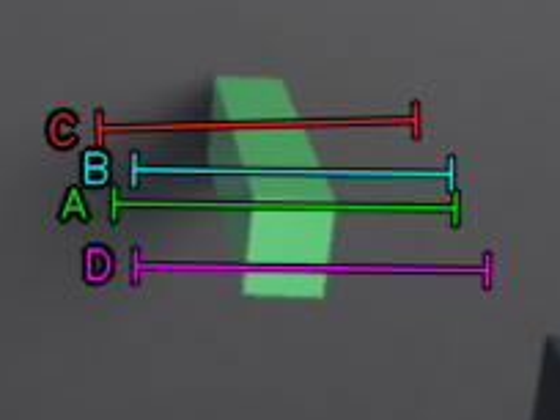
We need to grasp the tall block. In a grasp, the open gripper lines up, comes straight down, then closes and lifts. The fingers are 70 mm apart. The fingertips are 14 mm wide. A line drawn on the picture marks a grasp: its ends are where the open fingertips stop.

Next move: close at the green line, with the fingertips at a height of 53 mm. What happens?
It's held firmly, and lifts cleanly.
